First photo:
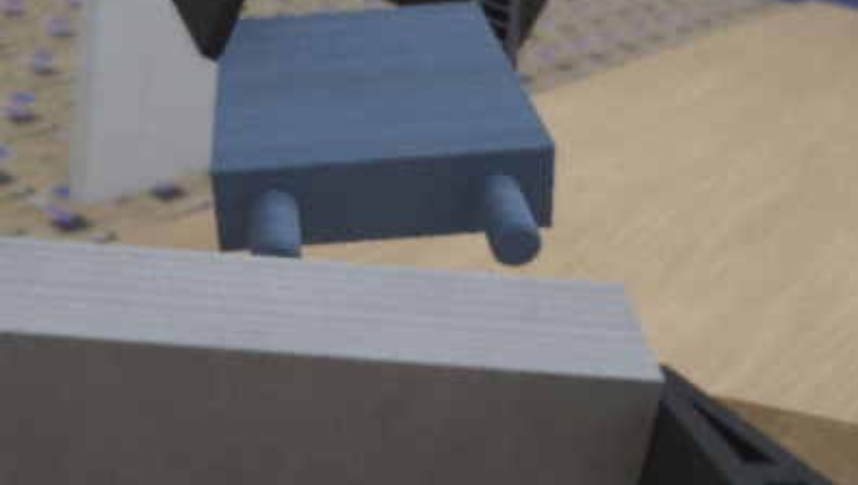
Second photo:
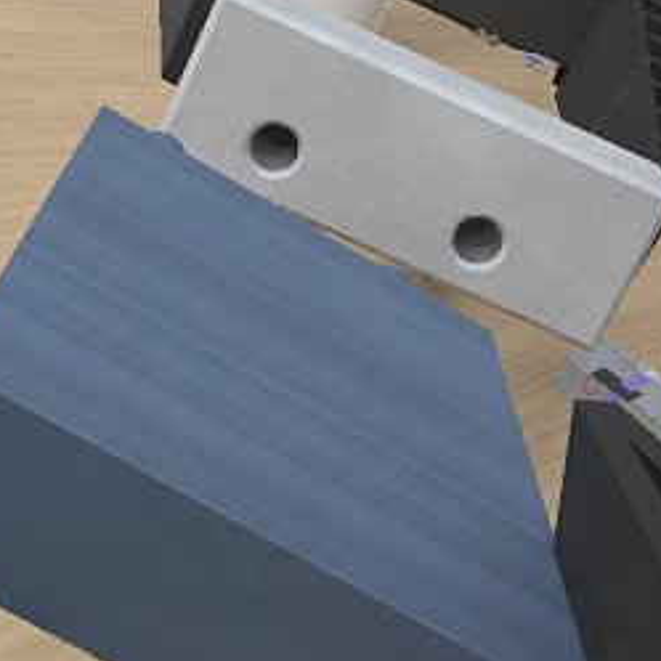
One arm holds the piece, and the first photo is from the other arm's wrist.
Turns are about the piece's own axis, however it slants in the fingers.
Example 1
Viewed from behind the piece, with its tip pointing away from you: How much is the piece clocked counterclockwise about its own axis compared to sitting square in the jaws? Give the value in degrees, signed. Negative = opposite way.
-27
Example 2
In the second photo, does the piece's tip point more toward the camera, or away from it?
away
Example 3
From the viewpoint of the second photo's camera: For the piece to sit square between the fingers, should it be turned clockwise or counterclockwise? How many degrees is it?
27 deg counterclockwise
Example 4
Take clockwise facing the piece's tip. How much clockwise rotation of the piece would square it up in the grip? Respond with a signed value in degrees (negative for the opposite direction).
27
